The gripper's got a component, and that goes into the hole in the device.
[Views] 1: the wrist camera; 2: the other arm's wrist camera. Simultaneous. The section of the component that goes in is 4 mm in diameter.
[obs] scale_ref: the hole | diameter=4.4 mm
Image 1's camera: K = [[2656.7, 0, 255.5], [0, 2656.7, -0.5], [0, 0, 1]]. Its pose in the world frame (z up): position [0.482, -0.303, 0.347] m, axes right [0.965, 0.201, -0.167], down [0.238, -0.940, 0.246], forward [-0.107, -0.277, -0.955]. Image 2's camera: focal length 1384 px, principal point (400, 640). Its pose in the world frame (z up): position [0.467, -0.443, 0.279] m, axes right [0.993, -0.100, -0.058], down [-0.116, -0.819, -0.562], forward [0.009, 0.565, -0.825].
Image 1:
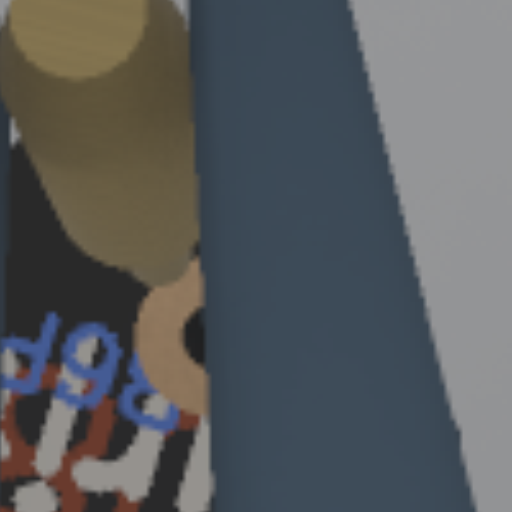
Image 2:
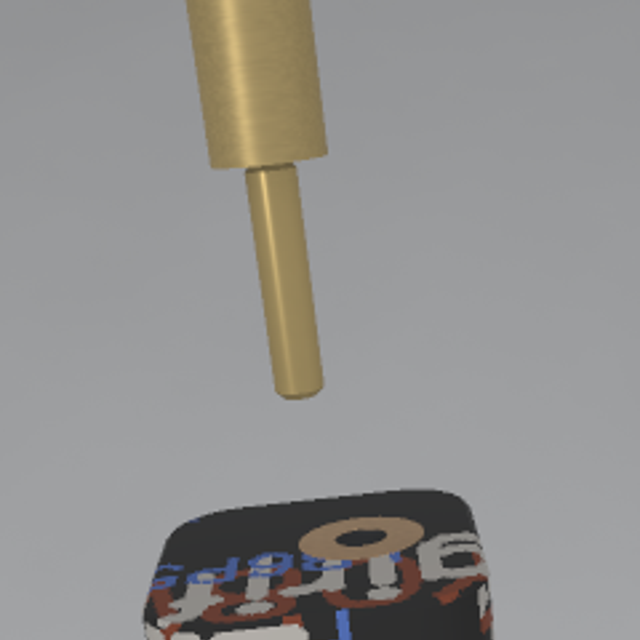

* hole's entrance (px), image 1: (215, 336)
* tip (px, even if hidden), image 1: (159, 256)
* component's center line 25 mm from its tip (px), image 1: (126, 157)
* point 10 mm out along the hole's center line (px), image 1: (208, 307)
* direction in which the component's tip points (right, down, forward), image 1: [0.03, 0.30, 0.95]
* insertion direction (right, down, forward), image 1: [0.03, 0.30, 0.95]
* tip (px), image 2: (300, 395)
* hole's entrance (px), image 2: (361, 537)
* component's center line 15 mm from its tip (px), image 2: (274, 202)
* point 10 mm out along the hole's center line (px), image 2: (346, 419)
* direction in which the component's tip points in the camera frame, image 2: [0.10, 0.91, 0.39]
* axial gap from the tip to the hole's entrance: 11.9 mm
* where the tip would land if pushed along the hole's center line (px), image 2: (319, 535)
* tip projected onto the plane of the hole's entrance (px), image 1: (171, 293)

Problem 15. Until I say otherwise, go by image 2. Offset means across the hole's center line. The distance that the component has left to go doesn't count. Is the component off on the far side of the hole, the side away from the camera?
Yes

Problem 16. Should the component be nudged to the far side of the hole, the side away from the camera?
No

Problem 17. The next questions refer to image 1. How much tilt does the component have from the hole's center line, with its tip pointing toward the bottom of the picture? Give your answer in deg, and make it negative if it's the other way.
0
